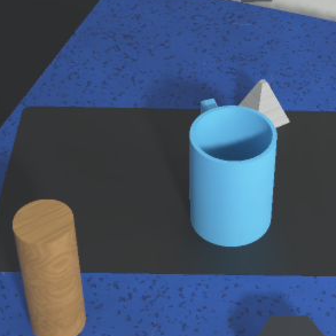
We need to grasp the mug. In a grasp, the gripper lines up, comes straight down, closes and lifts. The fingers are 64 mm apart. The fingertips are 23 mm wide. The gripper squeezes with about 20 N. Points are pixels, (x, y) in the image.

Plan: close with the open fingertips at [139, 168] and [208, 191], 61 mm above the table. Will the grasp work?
No
